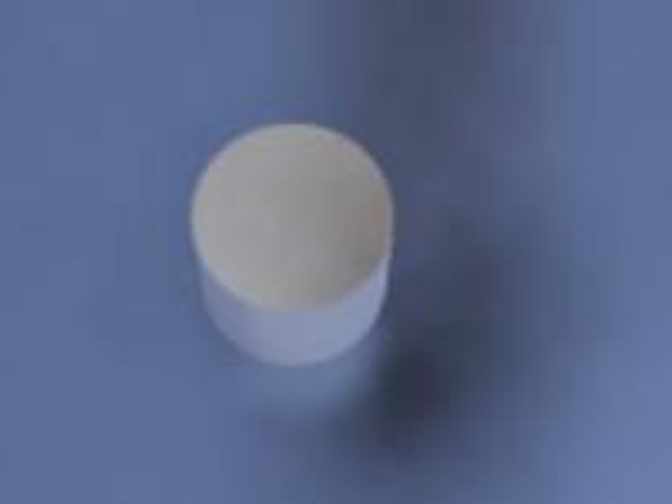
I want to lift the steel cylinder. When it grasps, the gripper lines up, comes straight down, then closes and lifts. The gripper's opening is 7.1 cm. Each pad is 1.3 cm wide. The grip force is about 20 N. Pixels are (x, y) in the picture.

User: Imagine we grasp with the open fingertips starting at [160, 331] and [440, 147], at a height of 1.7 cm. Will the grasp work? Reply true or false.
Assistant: true
